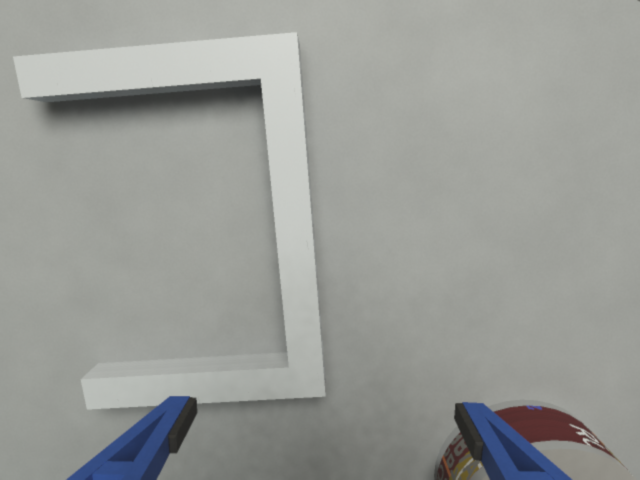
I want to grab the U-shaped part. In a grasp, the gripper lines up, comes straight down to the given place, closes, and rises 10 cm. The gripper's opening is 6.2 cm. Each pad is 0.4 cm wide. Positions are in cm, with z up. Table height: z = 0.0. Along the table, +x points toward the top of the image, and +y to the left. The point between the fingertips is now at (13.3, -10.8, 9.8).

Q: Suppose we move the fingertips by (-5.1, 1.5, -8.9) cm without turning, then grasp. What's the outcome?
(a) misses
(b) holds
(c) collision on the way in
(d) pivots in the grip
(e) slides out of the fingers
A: c
